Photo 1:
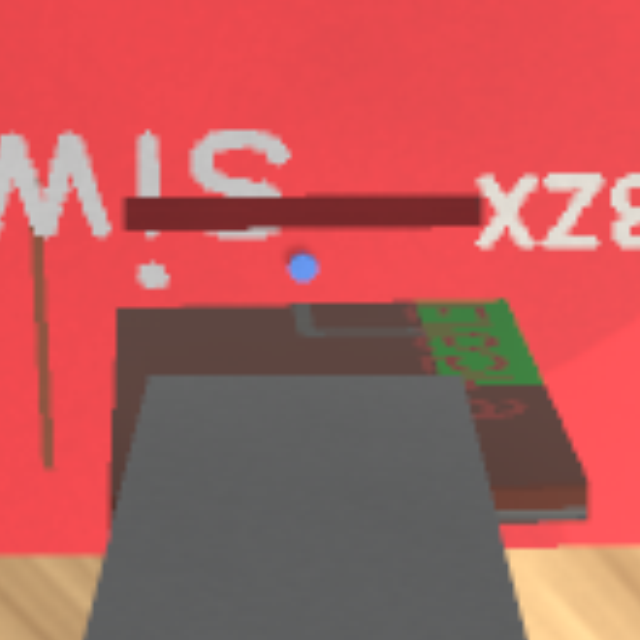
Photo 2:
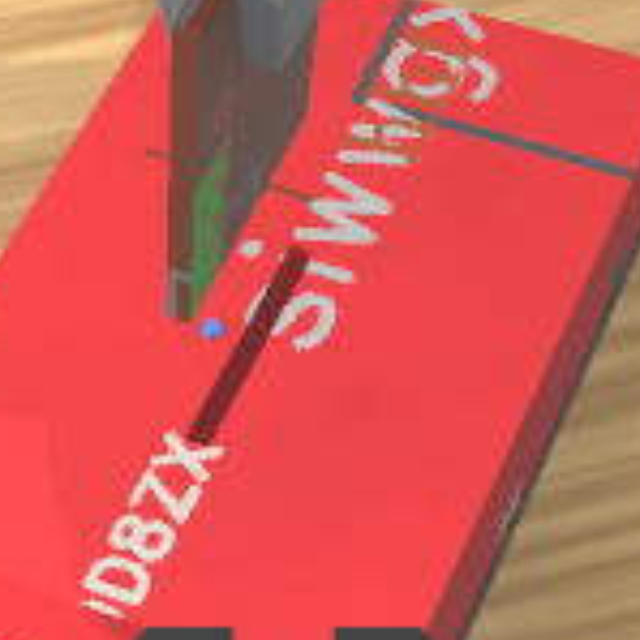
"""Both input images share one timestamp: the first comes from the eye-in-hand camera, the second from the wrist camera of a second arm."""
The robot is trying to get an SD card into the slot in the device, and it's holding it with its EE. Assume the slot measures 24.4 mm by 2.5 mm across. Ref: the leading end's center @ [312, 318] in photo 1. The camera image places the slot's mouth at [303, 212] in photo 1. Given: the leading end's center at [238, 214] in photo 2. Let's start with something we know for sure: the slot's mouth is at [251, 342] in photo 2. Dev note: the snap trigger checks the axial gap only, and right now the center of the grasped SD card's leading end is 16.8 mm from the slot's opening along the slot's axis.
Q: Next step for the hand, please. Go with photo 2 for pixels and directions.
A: Swing the SD card's back end 7° left and 5° farther from the camera, pivoting on its leading end. Then slide it straight in.
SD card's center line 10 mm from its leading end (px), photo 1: [322, 370]
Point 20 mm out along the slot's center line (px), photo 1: [313, 344]
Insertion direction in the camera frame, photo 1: [-0.03, -0.44, 0.90]
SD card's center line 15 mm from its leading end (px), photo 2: [248, 87]
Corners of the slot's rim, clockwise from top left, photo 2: [291, 244], [315, 251], [208, 447], [183, 439]
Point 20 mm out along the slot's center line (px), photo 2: [233, 185]
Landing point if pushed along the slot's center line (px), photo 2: [252, 343]
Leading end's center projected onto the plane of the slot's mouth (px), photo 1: [304, 210]
